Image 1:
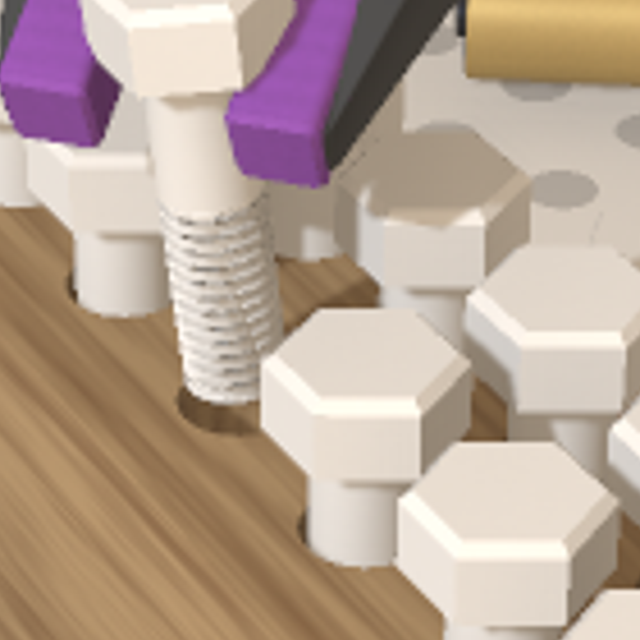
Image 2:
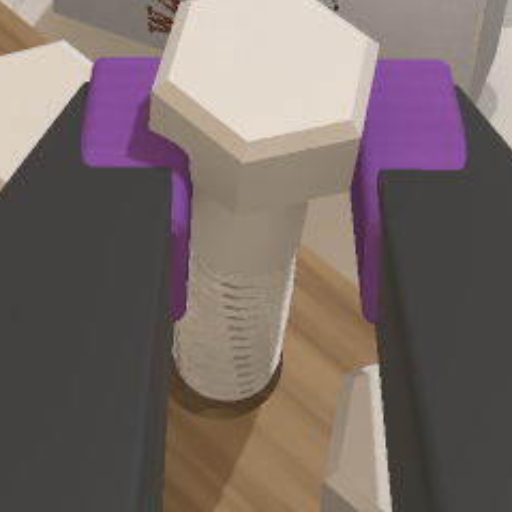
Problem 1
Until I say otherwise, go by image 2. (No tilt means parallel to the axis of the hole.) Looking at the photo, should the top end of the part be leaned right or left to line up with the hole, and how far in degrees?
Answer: Left, 4.5°

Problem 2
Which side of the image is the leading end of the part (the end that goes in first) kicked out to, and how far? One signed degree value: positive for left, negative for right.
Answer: 4.5°

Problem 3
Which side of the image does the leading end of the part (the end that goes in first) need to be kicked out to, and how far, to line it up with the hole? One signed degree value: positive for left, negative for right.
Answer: -4.5°

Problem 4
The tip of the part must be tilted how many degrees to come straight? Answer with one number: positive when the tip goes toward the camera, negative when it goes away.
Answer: -4.4°

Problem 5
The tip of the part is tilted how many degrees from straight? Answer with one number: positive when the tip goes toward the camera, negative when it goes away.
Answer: +4.4°
